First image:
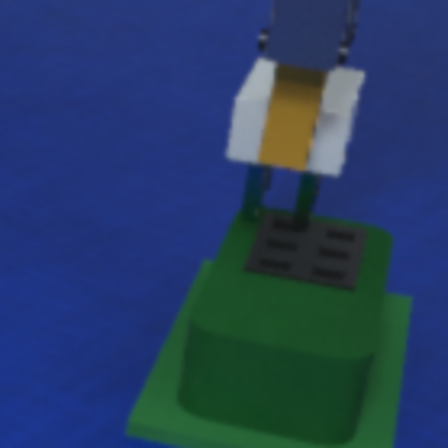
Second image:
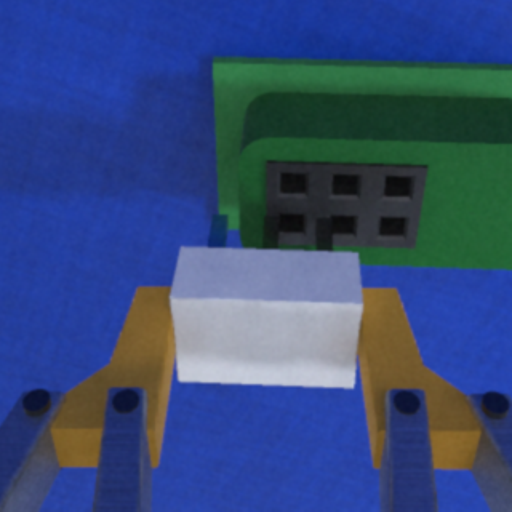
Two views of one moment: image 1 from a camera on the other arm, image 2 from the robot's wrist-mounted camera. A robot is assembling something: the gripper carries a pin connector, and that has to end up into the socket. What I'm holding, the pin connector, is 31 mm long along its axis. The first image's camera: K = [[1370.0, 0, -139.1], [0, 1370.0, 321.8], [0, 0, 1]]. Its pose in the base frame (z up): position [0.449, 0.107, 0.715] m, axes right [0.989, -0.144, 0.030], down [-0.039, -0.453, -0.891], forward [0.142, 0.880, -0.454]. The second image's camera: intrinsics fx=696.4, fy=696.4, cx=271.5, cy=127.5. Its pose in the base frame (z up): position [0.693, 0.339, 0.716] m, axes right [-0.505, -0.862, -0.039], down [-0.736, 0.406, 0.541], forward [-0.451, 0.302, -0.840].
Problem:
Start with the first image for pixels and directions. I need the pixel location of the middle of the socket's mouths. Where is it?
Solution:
[307, 247]
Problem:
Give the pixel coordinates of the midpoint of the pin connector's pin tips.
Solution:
[280, 206]
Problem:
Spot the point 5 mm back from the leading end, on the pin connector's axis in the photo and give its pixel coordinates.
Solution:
[283, 187]
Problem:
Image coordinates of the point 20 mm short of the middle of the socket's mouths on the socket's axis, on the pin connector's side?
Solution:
[323, 166]
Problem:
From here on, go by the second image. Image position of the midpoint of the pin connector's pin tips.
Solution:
[271, 241]
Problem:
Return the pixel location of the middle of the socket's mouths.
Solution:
[343, 207]
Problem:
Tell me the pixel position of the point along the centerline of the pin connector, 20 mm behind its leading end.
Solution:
[268, 304]
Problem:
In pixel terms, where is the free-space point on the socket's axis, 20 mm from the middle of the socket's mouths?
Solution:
[347, 268]
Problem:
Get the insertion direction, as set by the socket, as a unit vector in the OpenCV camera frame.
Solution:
[0.04, -0.54, 0.84]
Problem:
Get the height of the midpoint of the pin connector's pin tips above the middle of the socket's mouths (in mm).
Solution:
2.7
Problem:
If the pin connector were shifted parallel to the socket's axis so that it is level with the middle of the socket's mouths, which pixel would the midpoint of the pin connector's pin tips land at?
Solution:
[272, 233]
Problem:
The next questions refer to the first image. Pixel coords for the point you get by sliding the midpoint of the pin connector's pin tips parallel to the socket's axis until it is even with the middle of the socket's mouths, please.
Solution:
[278, 216]
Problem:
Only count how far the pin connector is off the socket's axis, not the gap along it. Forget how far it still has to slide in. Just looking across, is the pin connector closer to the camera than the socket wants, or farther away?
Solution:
farther away
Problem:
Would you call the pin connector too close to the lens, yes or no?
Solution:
No
